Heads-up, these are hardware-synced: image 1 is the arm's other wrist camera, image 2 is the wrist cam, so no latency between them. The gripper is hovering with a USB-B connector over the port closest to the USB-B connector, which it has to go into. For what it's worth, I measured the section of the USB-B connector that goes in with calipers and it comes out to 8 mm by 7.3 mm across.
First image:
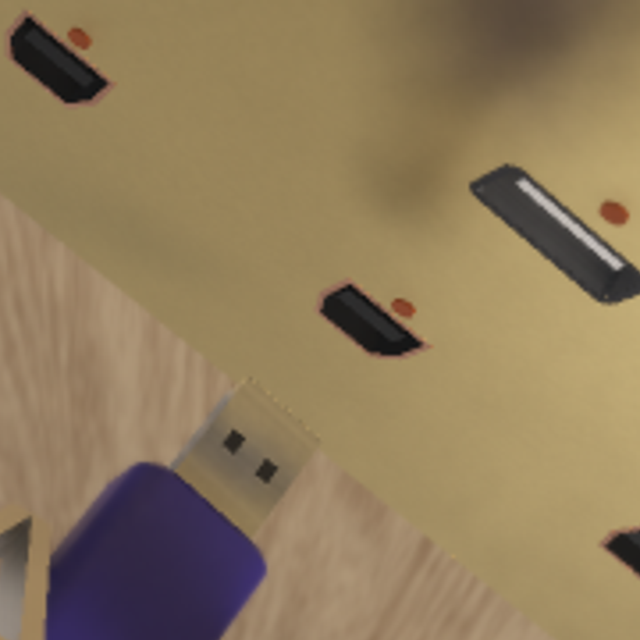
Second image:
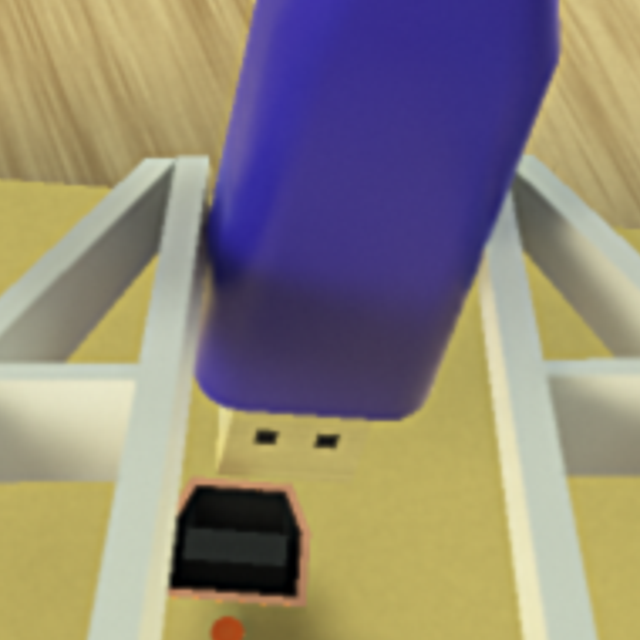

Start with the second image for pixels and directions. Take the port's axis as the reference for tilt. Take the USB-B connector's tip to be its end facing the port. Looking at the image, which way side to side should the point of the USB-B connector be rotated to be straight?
Right

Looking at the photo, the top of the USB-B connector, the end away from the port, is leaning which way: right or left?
right

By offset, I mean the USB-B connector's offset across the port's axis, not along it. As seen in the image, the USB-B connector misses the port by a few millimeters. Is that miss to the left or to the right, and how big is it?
To the right, 2.5 mm

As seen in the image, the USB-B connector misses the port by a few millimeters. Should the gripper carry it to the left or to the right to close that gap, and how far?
To the left, 2.5 mm

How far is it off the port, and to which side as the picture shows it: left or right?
2.5 mm to the right

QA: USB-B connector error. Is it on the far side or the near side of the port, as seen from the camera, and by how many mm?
Far side, 0.6 mm

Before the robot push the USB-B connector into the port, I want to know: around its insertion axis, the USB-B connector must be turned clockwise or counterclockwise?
Clockwise

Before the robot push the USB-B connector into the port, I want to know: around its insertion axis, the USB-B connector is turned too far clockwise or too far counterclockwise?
Too far counterclockwise

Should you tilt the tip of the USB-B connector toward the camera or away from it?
toward
